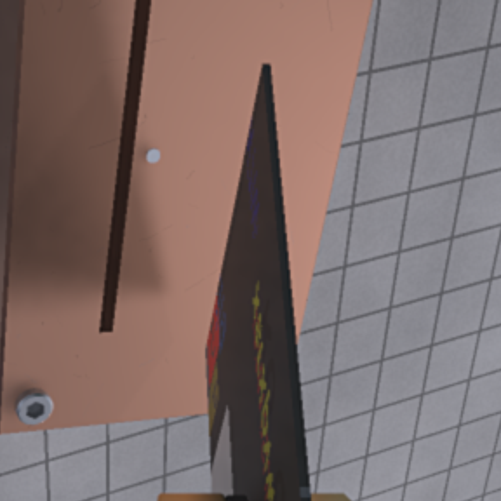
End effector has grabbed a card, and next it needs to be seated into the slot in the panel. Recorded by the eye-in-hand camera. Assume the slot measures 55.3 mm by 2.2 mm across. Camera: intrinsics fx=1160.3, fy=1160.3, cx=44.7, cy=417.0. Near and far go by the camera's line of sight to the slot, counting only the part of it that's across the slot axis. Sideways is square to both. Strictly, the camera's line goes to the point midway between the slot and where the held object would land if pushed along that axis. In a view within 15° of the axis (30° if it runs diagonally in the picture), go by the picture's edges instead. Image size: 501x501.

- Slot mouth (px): [125, 156]
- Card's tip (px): [232, 228]
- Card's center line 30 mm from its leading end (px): [245, 434]
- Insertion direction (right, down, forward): [-0.27, -0.55, 0.79]
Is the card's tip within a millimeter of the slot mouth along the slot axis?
No
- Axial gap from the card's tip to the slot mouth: 19.6 mm
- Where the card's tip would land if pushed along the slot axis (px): [177, 169]
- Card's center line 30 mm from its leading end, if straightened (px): [345, 347]
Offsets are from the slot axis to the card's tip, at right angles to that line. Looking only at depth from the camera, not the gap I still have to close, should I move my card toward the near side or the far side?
Toward the near side.
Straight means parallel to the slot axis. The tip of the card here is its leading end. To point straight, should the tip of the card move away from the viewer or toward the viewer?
away
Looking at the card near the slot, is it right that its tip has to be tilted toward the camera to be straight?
No
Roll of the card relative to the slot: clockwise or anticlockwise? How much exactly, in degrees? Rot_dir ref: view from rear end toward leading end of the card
Anticlockwise, 8°
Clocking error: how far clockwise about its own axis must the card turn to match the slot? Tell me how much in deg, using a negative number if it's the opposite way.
8
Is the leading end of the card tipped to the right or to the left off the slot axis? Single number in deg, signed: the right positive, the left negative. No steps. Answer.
29
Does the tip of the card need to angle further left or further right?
Further left
